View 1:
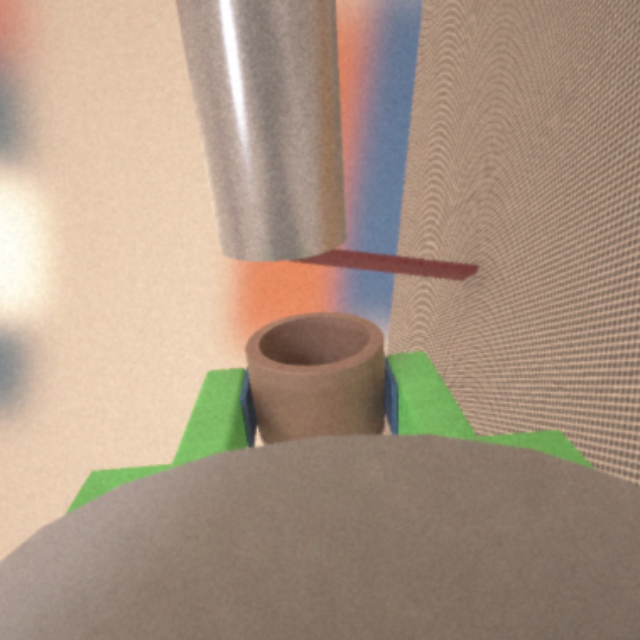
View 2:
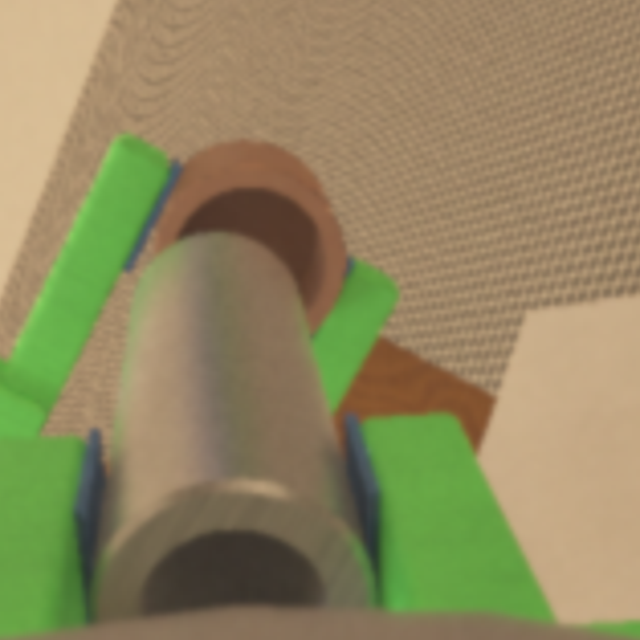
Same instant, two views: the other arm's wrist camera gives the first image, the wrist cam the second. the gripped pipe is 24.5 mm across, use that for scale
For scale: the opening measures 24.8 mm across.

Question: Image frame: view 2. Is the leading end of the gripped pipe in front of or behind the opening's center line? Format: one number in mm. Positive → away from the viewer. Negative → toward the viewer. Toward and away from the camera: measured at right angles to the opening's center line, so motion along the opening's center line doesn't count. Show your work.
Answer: View 2: tip at [216, 318], opening at [249, 265]
View 1: tip at [283, 241], opening at [314, 339]
Let g be the gap along the axis, d the offset away from view 2's camera, and s the offset to the right in view 2
s ≈ -5.7 mm
In view 2 it looks 6.5 mm out along the axis: 0.26 g + 0.96 d + 0.05 s = 6.5
In view 1 it looks 19.1 mm out along the axis: 0.9 g - 0.36 d + 0.24 s = 19.1
Solving: g = 23.1 mm, d = 0.8 mm
Answer: 0.8
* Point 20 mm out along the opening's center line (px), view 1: [306, 249]
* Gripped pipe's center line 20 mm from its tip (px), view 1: [270, 124]
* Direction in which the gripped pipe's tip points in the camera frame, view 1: [0.08, 0.84, 0.54]
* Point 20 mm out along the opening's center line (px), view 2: [254, 302]
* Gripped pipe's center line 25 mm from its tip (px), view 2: [220, 377]
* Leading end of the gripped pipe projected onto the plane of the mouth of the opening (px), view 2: [214, 274]
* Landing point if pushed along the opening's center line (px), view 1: [295, 348]
